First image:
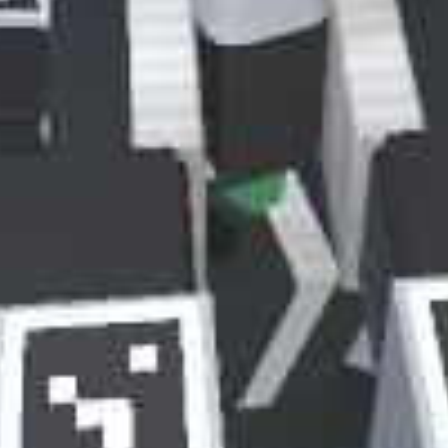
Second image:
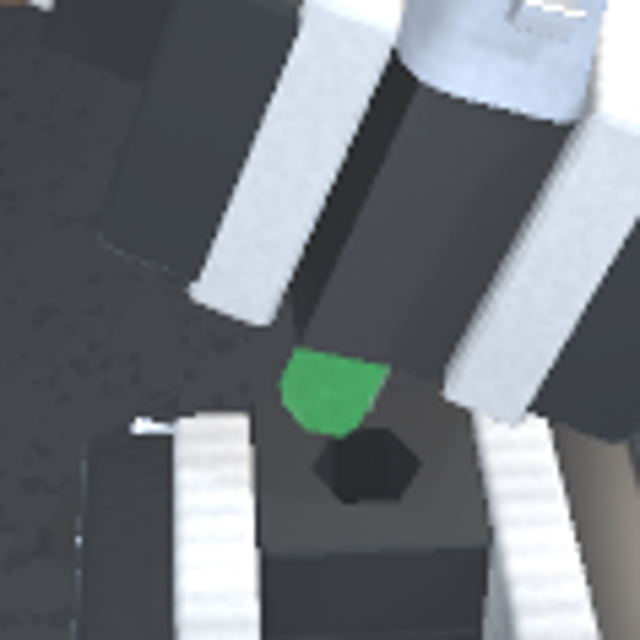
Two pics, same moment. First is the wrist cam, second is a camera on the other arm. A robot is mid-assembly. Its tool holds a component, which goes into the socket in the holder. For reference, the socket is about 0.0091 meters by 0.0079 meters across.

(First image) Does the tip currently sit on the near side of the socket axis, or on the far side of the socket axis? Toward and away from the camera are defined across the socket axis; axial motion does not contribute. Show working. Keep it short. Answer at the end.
The first image: tip at x=254, y=191, socket at x=206, y=234
The second image: tip at x=319, y=410, socket at x=366, y=465
Let g be the gap along the axis, d the offset away from the first image's camera, and s the offset to the right in the first image
s ≈ 3.0 mm
In the first image it looks 6.6 mm out along the axis: 0.71 g + 0.7 d - 0.01 s = 6.6
In the second image it looks 4.1 mm out along the axis: 0.67 g - 0.63 d + 0.39 s = 4.1
Solving: g = 6.8 mm, d = 2.6 mm
Final answer: far side

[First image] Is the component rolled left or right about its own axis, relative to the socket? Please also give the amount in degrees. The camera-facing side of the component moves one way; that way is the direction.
right, 2°

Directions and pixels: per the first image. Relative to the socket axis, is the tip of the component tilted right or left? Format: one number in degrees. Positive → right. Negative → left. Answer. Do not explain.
14

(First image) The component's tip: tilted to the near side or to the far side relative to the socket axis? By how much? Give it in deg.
far side, 15°
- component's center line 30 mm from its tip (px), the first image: x=258, y=14
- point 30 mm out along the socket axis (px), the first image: x=293, y=41
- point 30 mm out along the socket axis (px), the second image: x=376, y=171
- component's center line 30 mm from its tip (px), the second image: x=470, y=96
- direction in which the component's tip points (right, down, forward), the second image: [-0.34, 0.75, 0.56]
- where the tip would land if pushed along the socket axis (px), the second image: x=318, y=469
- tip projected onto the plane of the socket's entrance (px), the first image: x=236, y=231

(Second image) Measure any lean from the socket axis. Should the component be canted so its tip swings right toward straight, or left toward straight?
Right

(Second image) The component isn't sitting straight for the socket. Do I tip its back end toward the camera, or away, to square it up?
Toward

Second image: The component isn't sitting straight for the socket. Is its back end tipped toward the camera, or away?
Away
